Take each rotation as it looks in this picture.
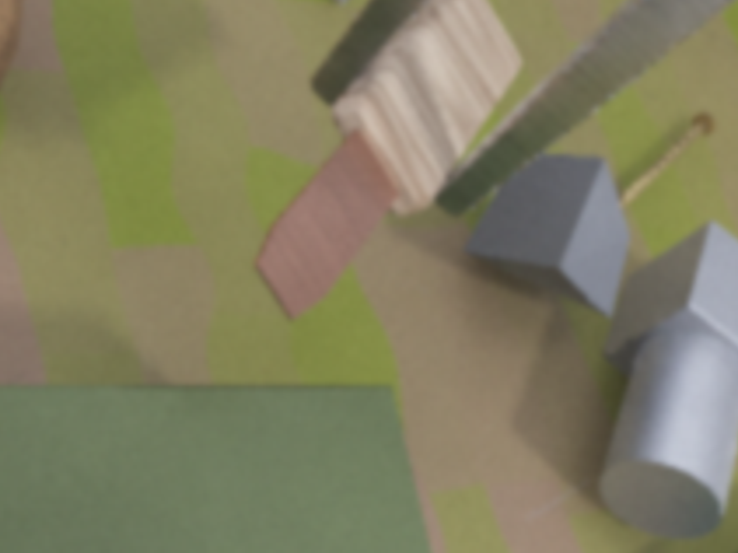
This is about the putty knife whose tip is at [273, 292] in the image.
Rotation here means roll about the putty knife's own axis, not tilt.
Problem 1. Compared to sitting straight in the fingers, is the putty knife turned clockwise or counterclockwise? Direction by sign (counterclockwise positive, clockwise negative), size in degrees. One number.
-19

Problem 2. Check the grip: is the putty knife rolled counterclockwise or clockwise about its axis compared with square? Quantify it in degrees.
Clockwise, 19°
